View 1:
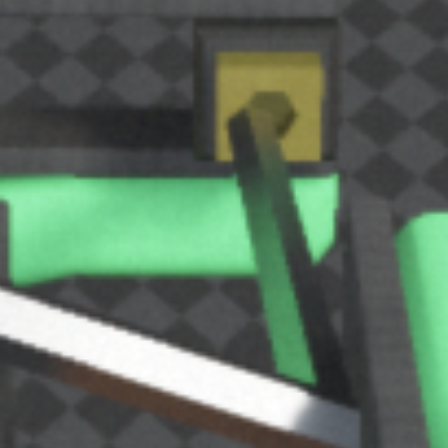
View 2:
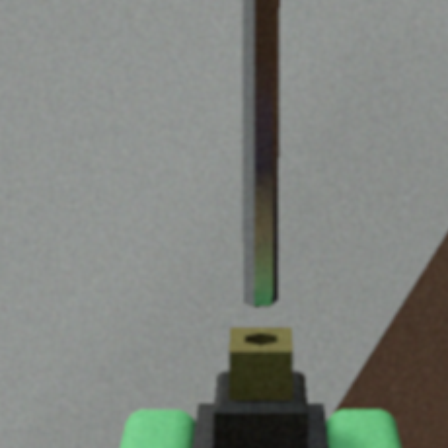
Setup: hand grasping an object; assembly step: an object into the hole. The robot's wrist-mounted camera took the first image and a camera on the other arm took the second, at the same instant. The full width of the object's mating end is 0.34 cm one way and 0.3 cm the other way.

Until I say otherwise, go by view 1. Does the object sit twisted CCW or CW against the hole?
It sits twisted 20° CW.
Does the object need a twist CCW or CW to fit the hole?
It needs a 20° twist CCW.
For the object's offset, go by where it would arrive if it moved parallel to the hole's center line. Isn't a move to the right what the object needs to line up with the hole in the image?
Yes
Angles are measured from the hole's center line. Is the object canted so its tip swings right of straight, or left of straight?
Left
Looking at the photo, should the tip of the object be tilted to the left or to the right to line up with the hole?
To the right.
